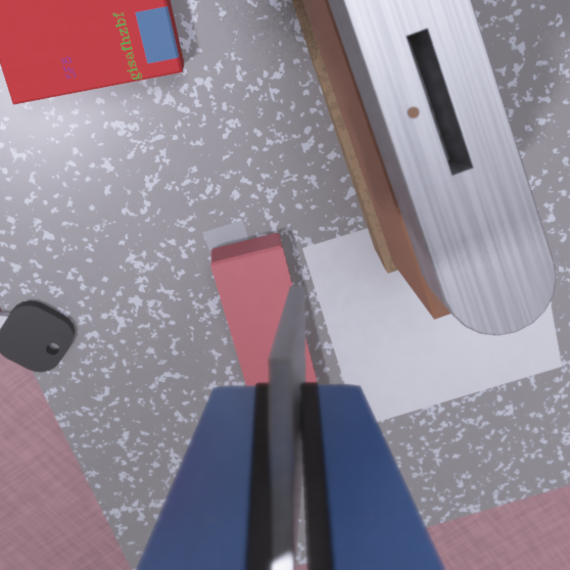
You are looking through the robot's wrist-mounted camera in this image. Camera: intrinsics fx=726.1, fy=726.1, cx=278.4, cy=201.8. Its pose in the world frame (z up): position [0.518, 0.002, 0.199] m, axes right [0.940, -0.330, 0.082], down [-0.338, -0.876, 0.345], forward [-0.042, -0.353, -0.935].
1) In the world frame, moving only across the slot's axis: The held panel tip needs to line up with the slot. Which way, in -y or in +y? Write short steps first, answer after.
Move right ≈ 23.8 mm, along [0.94, -0.33, 0.08]
Move down in the image ≈ -41.1 mm, along [-0.34, -0.92, 0.22]
y: 23.8 × -0.33 + -41.1 × -0.92 = 30.0 mm
Answer: +y
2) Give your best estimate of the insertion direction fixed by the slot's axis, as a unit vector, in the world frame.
[0.00, -0.23, -0.97]
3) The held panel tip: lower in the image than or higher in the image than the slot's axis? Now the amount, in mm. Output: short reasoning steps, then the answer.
Tip at [298, 356], slot at [440, 102]
Gap along the axis ≈ 8.2 mm
Pushed straight in, it lands at [296, 339]
Its miss has a component of 236.9 px down in the image
Scale that way ≈ 5.77 px/mm
Offset = 236.9 / 5.77 = 41.1 mm
Answer: lower, 41.1 mm
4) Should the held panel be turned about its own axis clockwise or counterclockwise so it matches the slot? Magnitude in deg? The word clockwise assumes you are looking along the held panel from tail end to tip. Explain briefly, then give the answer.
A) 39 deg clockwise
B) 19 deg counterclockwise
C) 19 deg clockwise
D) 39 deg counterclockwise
Across its tip, its midline runs from [291, 355] to [305, 356]
Matched to the slot, that would run from [291, 358] to [305, 353]
So it's rolled about 19° clockwise
Answer: B
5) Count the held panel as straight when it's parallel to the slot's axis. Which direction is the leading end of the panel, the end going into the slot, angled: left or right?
right
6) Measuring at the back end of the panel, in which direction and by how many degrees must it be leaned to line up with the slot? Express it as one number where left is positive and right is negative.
-4°
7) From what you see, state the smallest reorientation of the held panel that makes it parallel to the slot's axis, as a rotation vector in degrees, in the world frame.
[6, 2, -1]
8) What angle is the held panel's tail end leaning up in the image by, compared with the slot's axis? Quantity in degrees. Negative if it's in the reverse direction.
4
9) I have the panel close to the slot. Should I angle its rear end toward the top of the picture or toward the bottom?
Bottom
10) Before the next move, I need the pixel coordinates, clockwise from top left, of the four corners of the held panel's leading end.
[290, 285], [304, 285], [306, 425], [291, 425]
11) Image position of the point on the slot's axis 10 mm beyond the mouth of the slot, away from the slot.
[454, 102]
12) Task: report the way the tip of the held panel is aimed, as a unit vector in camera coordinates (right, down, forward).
[0.07, -0.06, 1.00]
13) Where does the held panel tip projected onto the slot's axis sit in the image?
[451, 102]
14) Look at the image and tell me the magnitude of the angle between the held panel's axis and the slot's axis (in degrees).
6 deg
